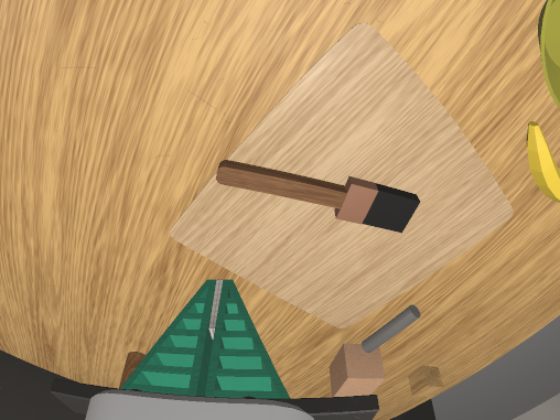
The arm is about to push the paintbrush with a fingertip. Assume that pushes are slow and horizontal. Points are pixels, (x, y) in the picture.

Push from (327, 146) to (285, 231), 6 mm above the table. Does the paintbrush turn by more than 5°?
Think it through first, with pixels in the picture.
In the picture, it goes mostly down.
The center of mass is at (337, 196).
The push's line passes left of the center of mass.
Pushing down, left of the center of mass, turns it counterclockwise.
Answer: Yes
